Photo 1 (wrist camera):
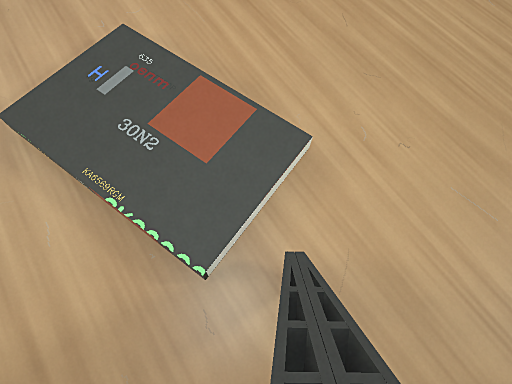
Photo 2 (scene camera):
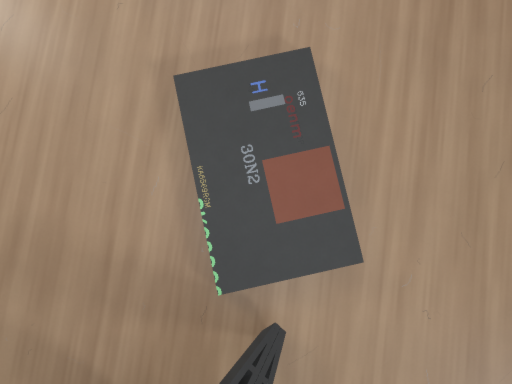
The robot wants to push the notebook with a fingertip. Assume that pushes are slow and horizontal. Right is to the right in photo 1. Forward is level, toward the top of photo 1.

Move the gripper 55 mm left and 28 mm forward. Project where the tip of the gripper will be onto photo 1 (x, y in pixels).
[170, 204]

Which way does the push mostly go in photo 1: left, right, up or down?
left

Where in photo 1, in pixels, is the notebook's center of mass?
[158, 132]

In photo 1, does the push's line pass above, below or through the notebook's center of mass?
Below it

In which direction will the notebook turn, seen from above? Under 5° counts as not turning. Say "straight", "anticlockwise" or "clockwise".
clockwise
